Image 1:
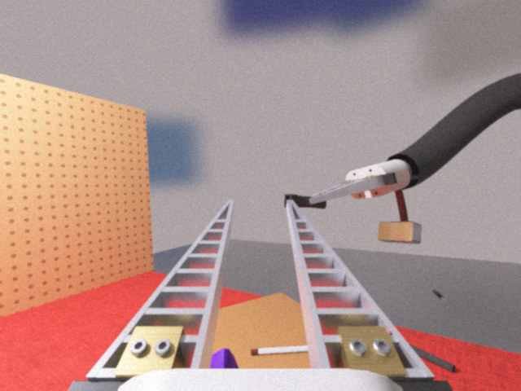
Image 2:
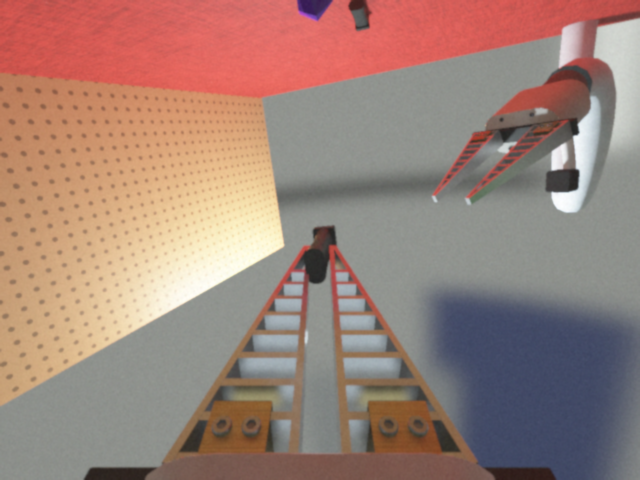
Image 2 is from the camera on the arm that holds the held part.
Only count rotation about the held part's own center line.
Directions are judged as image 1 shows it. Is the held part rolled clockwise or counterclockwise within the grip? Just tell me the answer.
Clockwise
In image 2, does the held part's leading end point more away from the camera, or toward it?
Away
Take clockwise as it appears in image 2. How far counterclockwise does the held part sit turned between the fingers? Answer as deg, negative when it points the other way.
7
